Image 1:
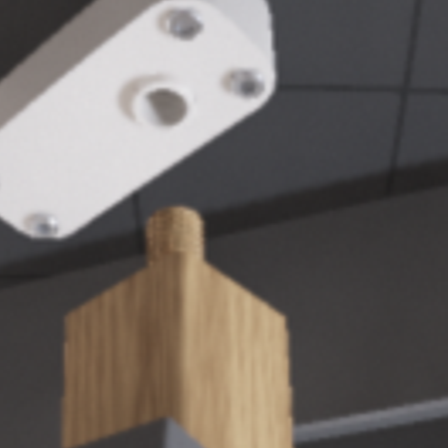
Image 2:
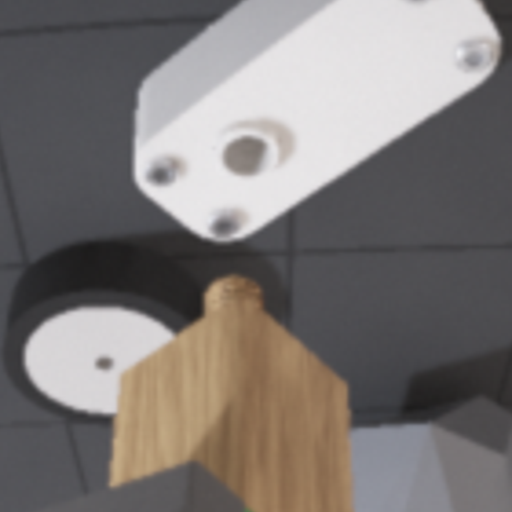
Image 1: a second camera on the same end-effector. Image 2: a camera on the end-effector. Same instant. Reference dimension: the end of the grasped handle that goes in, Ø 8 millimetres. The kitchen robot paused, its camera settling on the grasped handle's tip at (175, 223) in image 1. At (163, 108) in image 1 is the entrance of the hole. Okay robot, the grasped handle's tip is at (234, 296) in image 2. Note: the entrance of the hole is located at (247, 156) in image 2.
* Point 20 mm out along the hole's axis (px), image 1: (156, 186)
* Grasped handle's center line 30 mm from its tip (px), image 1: (177, 407)
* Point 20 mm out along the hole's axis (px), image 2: (254, 238)
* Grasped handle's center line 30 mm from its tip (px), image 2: (232, 464)
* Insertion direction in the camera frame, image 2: [-0.03, -0.76, 0.65]
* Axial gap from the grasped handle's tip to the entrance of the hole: 29.9 mm
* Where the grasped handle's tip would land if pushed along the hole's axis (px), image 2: (227, 166)
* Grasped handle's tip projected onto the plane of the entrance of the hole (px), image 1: (182, 99)

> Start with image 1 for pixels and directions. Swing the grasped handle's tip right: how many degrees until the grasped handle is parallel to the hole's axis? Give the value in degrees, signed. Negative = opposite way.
+3

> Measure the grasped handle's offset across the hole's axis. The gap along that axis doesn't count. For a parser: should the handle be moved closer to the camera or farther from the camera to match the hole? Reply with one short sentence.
It should be moved farther from the camera.

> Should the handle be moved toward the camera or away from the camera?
away from the camera

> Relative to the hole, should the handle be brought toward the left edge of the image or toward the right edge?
It should be brought toward the left edge.

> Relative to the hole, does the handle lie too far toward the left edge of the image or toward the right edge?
It lies too far toward the right edge.

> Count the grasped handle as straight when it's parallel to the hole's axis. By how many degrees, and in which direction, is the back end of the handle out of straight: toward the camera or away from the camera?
4°, away from the camera

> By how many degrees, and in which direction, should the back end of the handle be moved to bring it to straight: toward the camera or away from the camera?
4°, toward the camera
